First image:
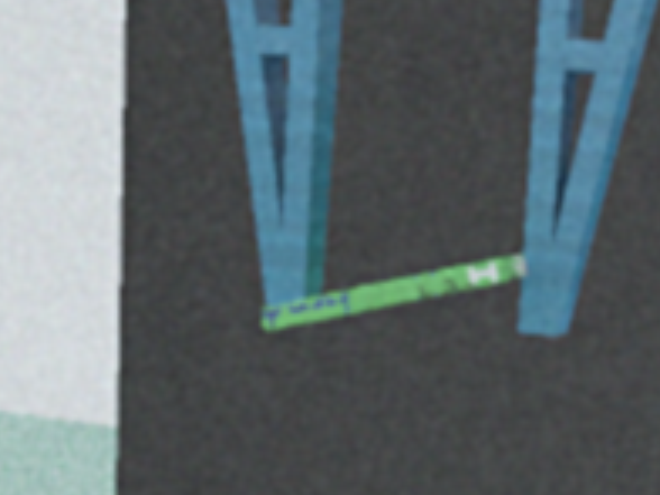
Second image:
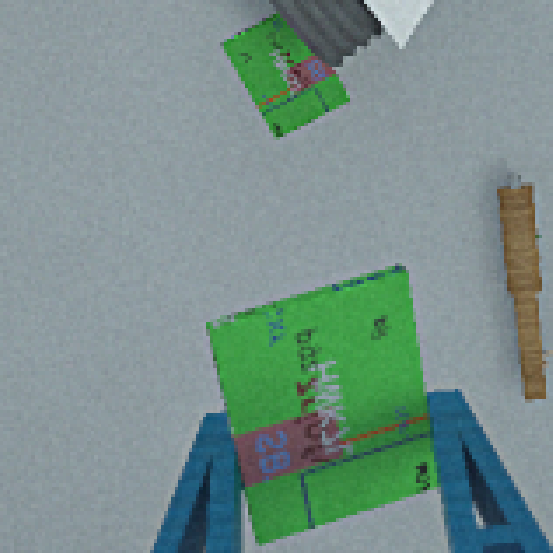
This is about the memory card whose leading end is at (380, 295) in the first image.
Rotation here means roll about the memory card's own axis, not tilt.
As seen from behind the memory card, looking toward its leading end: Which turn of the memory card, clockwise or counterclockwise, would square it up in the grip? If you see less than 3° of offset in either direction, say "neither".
Counterclockwise
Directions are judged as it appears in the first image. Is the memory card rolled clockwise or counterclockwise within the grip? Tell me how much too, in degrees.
16° counterclockwise
